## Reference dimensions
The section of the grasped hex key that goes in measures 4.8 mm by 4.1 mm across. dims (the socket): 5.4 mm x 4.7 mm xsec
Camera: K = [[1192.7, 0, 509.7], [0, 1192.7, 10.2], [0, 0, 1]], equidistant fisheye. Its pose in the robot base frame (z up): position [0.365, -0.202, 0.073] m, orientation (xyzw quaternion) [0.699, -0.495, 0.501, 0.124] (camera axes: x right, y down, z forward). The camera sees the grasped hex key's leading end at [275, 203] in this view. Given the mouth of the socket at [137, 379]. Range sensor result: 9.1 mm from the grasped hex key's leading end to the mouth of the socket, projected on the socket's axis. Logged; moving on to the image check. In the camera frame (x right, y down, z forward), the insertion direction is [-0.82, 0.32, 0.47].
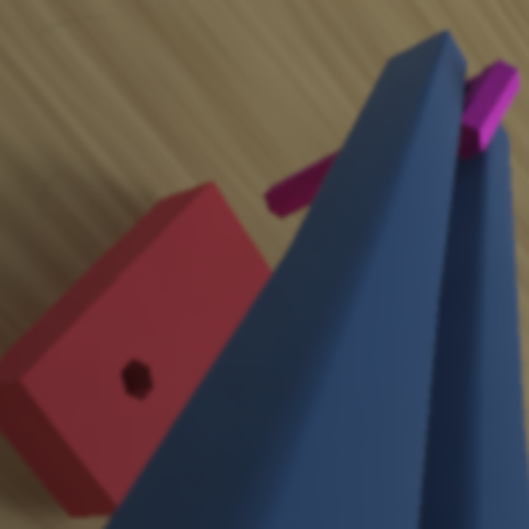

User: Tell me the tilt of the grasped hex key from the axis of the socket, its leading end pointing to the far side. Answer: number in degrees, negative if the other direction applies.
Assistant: -1
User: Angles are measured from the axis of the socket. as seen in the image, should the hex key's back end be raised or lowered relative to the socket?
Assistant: it should be lowered.
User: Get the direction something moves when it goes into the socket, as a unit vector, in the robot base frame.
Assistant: [0.00, 0.00, -1.00]
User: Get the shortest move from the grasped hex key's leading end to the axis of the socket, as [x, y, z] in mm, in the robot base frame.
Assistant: [-26.4, 11.2, 0.0]
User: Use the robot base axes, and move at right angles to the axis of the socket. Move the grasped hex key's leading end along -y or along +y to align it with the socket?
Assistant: +y
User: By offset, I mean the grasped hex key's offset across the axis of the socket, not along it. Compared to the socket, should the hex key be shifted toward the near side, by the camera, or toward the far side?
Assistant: Toward the near side, 23 mm.
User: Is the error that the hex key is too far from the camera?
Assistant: Yes
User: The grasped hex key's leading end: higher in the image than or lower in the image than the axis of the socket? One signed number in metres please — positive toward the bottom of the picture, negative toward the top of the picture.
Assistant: -0.017
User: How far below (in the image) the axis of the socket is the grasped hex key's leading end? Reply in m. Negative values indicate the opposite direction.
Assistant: -0.017
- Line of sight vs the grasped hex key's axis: 50 deg
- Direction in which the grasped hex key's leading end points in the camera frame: [-0.79, 0.44, 0.43]
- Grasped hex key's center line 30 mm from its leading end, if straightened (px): [458, 143]
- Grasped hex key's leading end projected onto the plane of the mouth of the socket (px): [227, 218]
